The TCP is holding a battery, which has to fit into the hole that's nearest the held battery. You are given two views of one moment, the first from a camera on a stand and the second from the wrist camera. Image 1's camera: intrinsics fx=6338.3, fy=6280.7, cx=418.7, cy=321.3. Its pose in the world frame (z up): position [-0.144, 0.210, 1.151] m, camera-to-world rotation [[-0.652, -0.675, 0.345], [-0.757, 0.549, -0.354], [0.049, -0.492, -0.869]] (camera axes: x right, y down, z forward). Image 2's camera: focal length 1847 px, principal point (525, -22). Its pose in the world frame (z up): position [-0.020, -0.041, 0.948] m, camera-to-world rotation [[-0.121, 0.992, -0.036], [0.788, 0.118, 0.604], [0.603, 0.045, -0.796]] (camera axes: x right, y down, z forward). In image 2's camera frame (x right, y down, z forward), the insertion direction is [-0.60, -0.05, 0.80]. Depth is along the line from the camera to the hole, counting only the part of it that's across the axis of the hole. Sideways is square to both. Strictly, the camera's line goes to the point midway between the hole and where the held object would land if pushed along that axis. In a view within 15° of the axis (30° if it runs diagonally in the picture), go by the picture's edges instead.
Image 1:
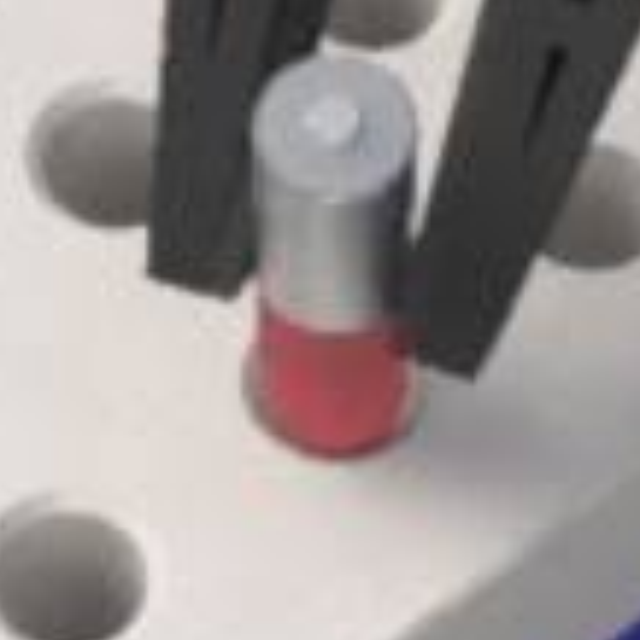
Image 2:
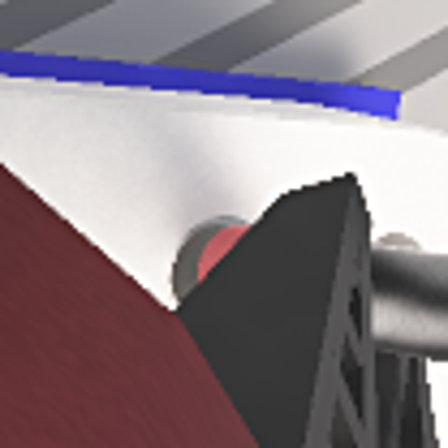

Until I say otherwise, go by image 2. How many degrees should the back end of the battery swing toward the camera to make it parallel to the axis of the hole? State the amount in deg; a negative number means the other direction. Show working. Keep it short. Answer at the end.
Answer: Tip at (235, 272)
30 mm back along its center line: (408, 301)
If it were straight, that would be at (380, 324)
The difference has a component of 20.2 px away from the camera
At about 8.22 px/mm, that's 20.2 / 8.22 = 2.5 mm
Its back end leans asin(2.5 / 30) = 5° that way, so its tip points toward the camera
=> 5
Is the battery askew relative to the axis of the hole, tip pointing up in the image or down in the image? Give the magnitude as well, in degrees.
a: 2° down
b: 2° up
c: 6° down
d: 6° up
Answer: c
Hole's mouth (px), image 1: (335, 381)
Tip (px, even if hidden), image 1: (332, 382)
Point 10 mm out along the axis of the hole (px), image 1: (341, 311)
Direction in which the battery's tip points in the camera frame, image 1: [-0.02, 0.38, 0.93]
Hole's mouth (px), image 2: (220, 274)
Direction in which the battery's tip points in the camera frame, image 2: [-0.69, 0.02, 0.72]
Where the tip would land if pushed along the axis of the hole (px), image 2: (227, 269)
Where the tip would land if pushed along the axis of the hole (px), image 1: (331, 394)
